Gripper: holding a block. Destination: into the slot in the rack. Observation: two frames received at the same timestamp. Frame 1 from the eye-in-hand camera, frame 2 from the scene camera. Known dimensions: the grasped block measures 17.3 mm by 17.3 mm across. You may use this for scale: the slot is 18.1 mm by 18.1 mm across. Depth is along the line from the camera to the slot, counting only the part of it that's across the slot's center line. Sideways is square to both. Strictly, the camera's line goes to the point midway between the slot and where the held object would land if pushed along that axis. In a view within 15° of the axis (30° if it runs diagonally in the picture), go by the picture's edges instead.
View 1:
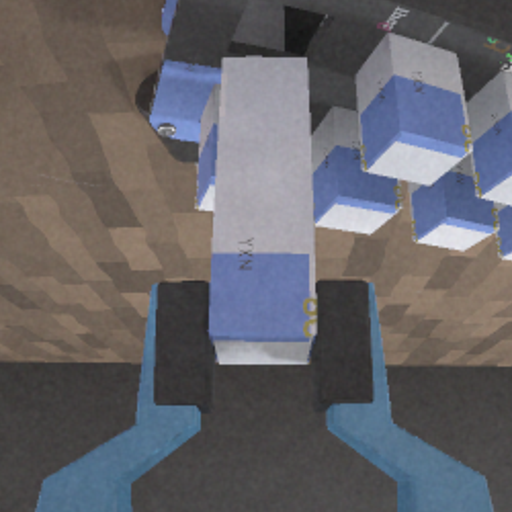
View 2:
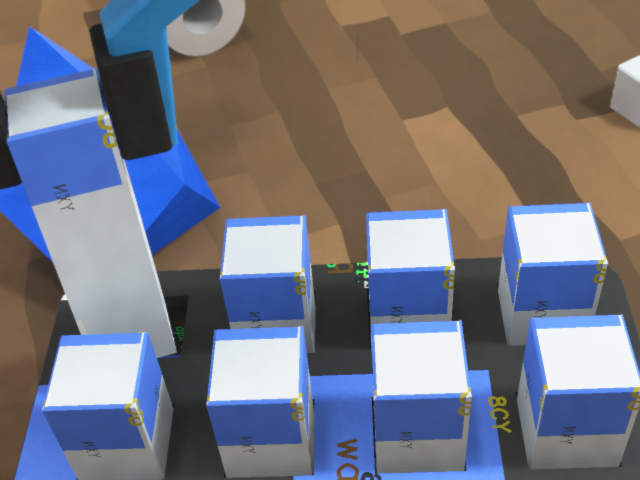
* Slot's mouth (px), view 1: (278,34)
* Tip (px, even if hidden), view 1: (264,82)
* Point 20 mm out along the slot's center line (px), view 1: (279,108)
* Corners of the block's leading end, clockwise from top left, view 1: (225,57), (304,57), (300,106), (229,105)
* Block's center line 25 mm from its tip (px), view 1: (264,175)
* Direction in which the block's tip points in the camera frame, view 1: [0.01, -0.96, 0.29]
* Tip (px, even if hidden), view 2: (132,337)
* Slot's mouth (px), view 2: (146,326)
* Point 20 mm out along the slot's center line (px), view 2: (127,269)
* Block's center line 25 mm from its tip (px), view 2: (104,253)
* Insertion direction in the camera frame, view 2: [0.07, 0.69, 0.72]
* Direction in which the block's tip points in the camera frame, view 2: [0.09, 0.74, 0.66]
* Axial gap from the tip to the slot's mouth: 7.3 mm
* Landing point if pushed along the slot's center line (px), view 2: (139,356)
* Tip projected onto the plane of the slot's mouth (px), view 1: (265,57)

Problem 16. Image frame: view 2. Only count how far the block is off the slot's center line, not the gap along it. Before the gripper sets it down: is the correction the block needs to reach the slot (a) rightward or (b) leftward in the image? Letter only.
a

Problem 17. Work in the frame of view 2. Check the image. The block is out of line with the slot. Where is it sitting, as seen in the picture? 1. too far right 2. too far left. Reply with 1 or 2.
2

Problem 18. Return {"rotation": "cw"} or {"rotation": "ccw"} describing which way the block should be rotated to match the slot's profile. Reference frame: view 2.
{"rotation": "cw"}

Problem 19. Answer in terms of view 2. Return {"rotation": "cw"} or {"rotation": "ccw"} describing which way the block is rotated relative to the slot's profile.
{"rotation": "ccw"}

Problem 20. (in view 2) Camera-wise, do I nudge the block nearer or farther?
farther

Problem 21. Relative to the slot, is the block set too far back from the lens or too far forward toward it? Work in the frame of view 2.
Too far forward toward the lens, 7.7 mm.

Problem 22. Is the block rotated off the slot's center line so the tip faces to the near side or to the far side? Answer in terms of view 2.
Near side

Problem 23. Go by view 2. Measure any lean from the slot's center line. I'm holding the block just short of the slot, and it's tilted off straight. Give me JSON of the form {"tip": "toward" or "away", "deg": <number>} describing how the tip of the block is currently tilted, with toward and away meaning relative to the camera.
{"tip": "toward", "deg": 5}

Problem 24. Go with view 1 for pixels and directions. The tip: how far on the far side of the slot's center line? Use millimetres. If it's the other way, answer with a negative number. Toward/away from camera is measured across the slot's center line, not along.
8.0

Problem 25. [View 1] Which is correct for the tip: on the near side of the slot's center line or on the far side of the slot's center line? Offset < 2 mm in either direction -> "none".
Far side
